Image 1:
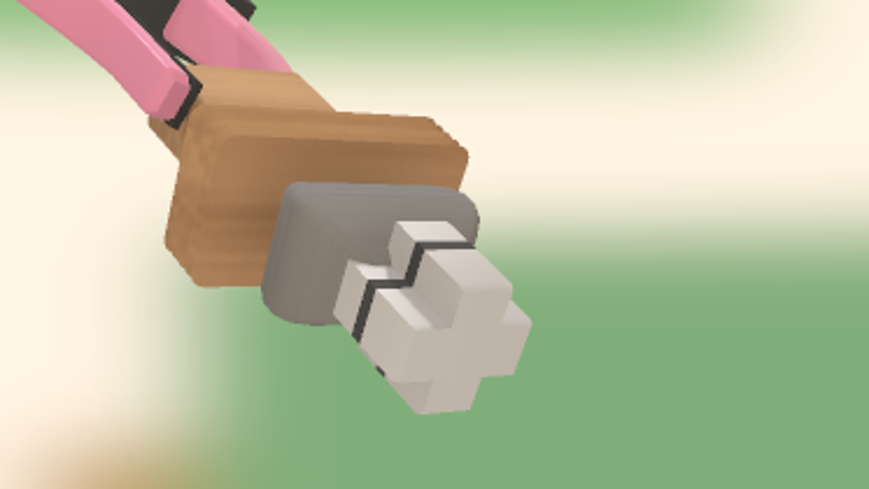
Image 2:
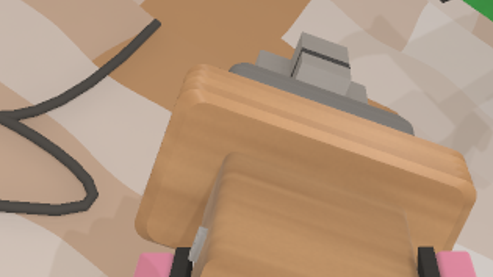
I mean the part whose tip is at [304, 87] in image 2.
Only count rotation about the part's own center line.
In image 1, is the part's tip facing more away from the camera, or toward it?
Toward
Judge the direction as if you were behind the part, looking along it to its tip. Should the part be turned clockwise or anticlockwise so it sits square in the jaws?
Anticlockwise
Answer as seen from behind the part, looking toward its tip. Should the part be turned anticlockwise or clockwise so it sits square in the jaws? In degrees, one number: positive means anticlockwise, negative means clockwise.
21
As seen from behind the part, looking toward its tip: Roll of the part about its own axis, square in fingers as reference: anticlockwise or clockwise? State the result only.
Clockwise
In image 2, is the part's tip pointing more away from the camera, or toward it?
Away
